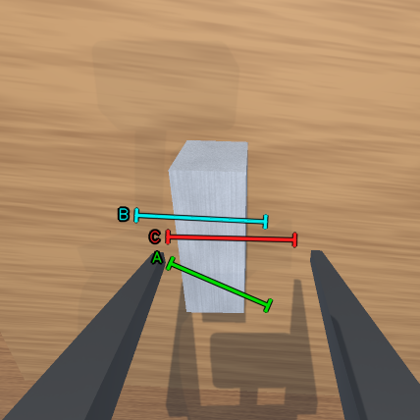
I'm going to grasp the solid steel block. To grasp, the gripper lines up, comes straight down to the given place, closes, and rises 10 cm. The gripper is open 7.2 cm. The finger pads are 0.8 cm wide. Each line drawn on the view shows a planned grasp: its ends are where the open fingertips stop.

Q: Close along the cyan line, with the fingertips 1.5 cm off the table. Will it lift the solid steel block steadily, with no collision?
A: Yes.
